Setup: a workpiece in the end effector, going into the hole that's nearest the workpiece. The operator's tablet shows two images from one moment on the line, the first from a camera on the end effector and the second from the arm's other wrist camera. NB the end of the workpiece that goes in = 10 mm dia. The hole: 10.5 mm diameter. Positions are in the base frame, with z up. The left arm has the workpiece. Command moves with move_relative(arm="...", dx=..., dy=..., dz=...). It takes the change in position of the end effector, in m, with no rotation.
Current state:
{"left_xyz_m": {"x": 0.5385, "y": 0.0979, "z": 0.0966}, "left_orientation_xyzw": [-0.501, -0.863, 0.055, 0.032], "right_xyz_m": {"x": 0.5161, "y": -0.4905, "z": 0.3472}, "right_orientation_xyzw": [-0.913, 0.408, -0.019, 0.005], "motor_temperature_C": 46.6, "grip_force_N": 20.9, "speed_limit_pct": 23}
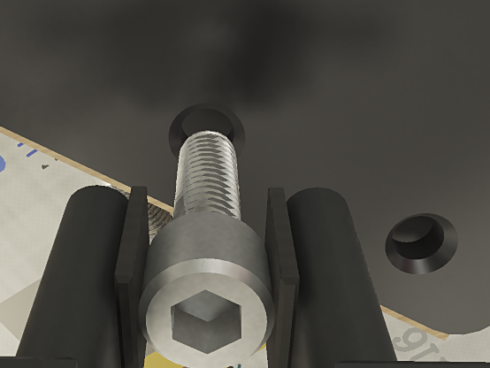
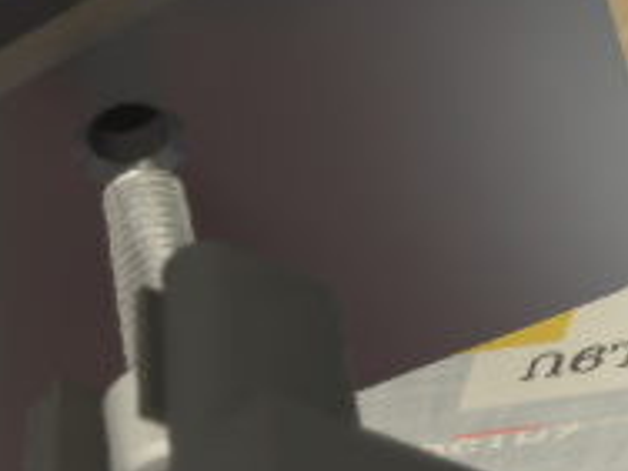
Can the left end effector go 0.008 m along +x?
move_relative(arm="left", dx=0.0080, dy=0.0000, dz=0.0000)
